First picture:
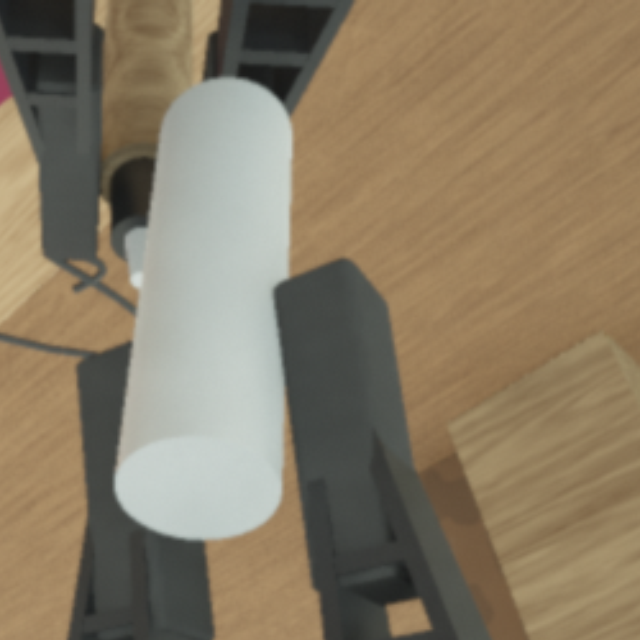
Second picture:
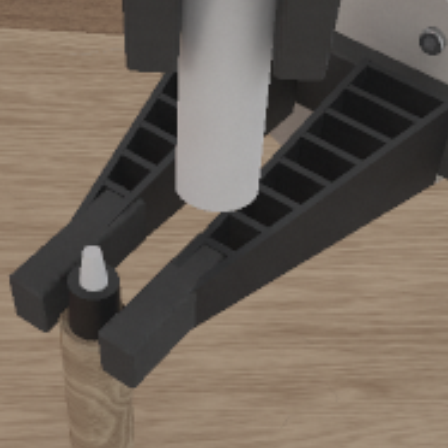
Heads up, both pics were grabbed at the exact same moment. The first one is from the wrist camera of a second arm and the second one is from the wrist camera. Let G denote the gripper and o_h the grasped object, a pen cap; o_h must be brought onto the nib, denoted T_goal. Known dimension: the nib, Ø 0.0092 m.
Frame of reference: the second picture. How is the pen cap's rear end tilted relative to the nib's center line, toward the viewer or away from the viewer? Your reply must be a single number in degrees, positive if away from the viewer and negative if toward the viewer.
+6

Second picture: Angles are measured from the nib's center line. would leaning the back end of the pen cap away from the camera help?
no

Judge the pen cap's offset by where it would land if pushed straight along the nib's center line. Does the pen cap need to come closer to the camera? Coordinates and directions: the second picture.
Yes.

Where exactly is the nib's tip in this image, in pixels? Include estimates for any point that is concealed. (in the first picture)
(142, 280)

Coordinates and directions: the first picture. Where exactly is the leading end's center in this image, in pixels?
(225, 138)

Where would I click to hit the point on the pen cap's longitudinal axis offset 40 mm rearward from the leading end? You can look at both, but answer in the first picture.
(201, 441)

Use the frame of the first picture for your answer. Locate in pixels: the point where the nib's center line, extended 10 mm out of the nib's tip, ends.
(140, 345)

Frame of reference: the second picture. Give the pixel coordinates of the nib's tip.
(92, 251)

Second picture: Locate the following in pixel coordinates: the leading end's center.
(216, 188)

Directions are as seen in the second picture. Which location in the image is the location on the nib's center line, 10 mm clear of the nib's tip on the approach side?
(89, 202)

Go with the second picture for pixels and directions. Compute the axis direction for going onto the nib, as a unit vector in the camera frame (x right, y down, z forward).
[-0.07, 0.57, 0.82]

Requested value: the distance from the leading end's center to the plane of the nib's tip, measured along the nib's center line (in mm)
1.6 mm

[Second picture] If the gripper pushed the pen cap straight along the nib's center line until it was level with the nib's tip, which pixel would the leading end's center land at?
(216, 195)

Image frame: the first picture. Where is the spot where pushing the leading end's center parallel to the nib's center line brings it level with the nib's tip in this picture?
(225, 127)

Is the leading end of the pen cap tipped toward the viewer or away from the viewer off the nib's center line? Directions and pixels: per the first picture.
away

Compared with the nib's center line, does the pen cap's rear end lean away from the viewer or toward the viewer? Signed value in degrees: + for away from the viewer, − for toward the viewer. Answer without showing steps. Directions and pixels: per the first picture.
-5

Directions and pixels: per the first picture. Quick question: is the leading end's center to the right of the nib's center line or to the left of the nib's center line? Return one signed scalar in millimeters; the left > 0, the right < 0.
-9.1
